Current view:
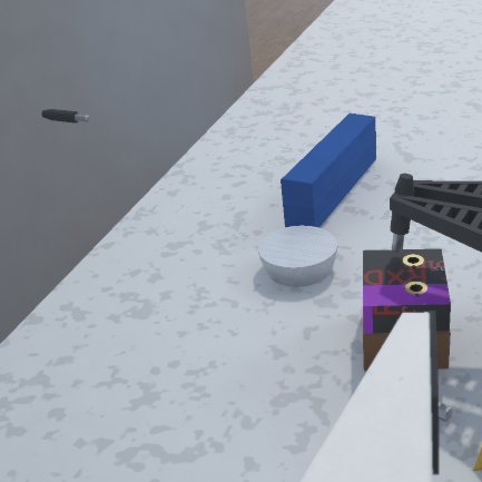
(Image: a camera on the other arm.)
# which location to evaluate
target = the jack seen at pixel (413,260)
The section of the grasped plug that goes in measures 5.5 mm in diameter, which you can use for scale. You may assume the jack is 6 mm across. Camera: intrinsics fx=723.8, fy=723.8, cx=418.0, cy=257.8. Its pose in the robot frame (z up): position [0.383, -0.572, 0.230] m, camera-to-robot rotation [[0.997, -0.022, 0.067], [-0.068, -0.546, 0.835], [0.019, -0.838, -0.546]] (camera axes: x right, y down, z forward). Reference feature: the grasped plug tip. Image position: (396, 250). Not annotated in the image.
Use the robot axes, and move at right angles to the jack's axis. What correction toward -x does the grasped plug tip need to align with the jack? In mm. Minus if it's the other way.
-8
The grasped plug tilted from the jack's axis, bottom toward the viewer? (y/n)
yes
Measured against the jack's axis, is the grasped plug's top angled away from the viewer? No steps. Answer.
yes
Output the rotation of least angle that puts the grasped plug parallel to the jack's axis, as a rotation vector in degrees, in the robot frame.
[3, -6, 0]
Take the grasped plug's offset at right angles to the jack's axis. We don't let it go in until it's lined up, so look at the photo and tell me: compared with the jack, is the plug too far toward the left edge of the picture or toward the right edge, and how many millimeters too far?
Toward the left edge, 8 mm
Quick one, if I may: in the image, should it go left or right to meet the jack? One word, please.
right
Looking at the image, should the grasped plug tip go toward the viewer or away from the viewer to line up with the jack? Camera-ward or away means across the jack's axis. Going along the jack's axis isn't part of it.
toward
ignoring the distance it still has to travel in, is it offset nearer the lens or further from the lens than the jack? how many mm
further from the lens, 3 mm
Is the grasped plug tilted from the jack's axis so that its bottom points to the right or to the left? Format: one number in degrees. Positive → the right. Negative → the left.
-6.1
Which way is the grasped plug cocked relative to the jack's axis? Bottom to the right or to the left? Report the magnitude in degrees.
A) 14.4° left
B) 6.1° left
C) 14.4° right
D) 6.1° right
B
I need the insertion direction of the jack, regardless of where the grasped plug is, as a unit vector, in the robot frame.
[0.00, 0.00, -1.00]
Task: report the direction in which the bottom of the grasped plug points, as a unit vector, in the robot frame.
[-0.11, -0.05, -0.99]
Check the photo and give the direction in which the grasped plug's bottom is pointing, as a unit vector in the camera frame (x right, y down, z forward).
[-0.12, 0.86, 0.49]
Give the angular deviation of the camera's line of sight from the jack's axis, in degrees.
56.8
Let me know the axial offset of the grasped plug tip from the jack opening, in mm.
4
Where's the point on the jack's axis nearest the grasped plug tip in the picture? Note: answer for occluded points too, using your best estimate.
(413, 253)
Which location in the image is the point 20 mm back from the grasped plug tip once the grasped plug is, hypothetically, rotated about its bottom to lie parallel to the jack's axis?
(397, 214)
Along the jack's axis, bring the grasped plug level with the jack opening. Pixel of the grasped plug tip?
(396, 256)
